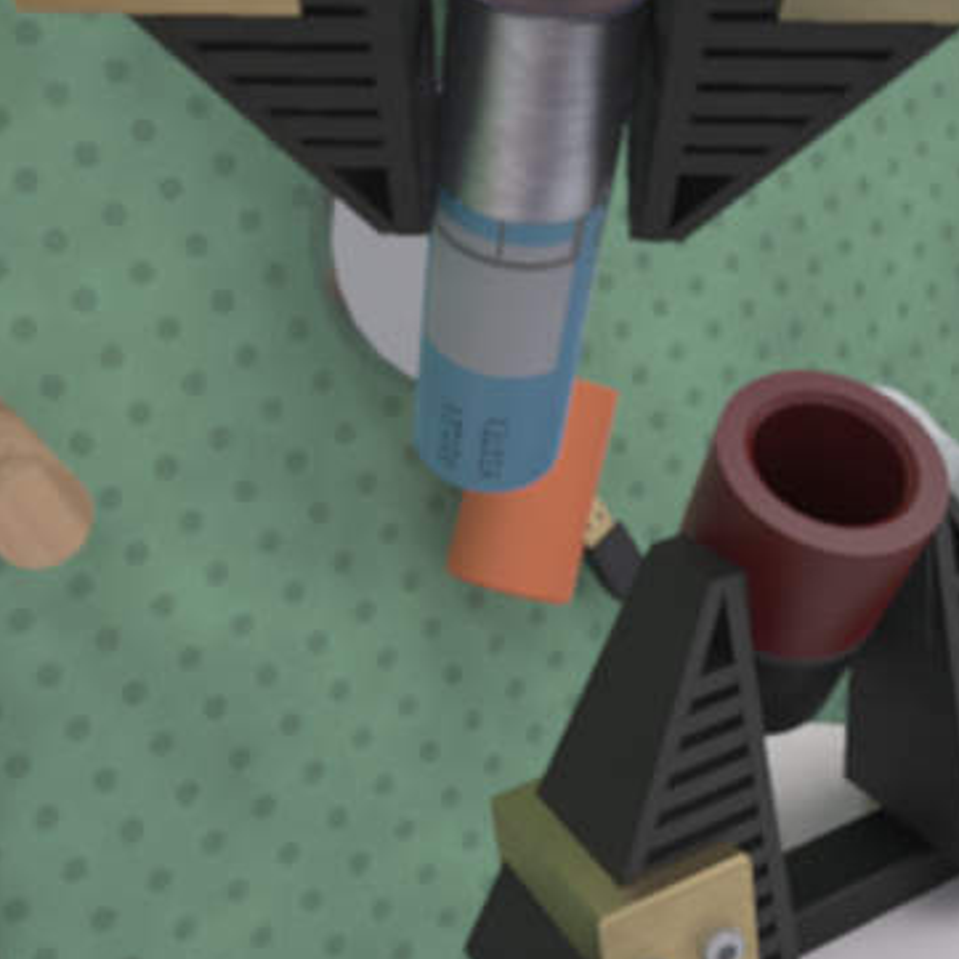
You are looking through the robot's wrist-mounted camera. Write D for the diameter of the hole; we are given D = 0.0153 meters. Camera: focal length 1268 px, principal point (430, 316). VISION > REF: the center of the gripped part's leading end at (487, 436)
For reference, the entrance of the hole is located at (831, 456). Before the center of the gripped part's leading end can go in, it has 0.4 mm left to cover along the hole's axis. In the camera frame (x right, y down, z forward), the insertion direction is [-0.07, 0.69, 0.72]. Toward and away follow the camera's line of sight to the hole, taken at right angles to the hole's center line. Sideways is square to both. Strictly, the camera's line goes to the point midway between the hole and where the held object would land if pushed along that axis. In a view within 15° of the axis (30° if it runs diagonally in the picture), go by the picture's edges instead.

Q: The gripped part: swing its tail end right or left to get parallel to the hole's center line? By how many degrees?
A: Right, 1°

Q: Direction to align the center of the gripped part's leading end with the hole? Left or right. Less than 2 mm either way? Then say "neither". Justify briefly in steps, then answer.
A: Tip at (487, 436), hole at (831, 456)
Gap along the axis ≈ 0.4 mm
Pushed straight in, it lands at (486, 439)
Its miss has a component of 333.5 px left
Scale that way ≈ 10.49 px/mm
Offset = 333.5 / 10.49 = 31.8 mm
So: Right

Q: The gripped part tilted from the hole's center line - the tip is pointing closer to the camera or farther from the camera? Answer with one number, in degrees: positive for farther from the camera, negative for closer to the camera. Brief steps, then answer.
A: If it were straight, the gripped part would be seen about 39° from end-on
It's seen about 41° from end-on
Its tail end leans 41 - 39 = 2° farther from the camera, so its tip points closer to the camera
So: -2
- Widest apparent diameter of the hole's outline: 164 px
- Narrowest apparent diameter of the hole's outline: 114 px
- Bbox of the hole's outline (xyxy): [753, 396, 910, 521]
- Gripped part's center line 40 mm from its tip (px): (535, 87)
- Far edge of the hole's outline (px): (842, 401)
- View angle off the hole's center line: 43°
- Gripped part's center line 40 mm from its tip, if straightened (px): (542, 98)
